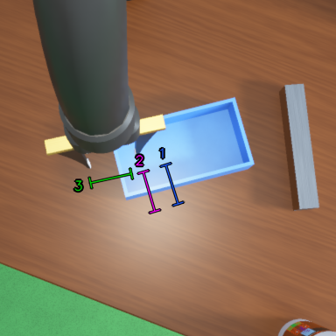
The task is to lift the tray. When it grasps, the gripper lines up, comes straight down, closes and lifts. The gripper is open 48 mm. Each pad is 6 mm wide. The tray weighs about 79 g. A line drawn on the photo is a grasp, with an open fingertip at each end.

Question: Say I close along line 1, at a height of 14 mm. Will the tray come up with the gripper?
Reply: Yes.
